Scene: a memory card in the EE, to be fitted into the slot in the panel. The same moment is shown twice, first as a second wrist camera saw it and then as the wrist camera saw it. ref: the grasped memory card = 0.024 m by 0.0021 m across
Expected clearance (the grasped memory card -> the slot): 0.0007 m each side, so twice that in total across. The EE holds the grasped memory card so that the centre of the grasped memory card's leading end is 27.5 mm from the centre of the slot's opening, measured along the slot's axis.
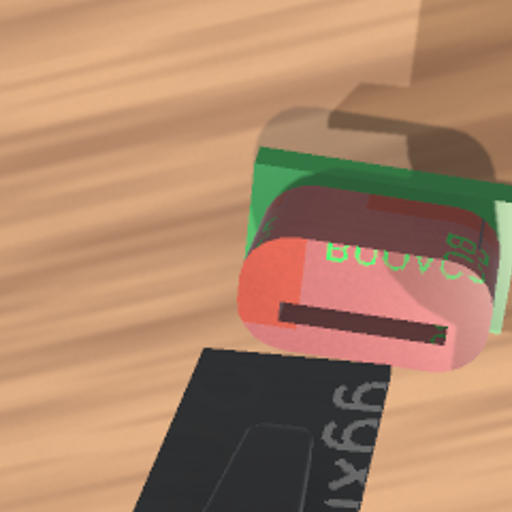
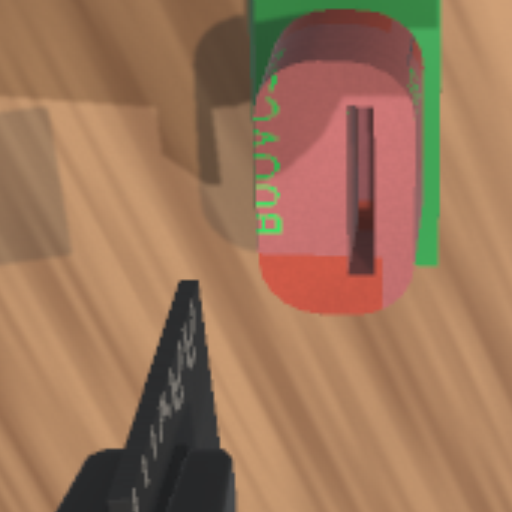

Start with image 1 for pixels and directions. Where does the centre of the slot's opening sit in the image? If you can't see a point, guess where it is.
[362, 323]
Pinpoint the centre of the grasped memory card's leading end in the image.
[298, 361]
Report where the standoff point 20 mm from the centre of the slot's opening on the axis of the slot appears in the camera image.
[336, 418]
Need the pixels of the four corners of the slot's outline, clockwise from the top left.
[279, 301], [447, 326], [444, 345], [277, 321]
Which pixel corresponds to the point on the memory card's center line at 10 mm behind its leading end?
[279, 418]
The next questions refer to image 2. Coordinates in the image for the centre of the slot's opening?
[360, 192]
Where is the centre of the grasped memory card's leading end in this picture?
[201, 367]
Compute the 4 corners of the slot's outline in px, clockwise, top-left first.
[345, 105], [374, 106], [374, 275], [347, 274]
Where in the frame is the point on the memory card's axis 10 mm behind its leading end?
[182, 431]
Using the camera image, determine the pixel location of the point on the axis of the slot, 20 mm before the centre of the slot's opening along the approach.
[340, 291]
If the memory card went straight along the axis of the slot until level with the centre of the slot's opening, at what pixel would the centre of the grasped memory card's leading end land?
[246, 222]
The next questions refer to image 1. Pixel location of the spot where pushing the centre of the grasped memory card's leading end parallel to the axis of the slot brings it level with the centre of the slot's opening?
[339, 236]
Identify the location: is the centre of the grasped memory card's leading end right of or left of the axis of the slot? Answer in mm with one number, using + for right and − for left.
-7
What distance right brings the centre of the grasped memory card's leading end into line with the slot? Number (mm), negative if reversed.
7
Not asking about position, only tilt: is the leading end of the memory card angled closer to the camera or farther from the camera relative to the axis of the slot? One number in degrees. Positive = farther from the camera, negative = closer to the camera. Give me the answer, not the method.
-1
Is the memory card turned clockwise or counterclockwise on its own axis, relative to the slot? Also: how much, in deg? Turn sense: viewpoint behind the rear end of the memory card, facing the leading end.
4° counterclockwise
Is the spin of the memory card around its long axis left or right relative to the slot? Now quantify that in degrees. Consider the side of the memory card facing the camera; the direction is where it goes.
4° left
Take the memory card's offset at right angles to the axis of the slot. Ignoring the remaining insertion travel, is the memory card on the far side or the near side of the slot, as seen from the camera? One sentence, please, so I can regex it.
It is on the near side.
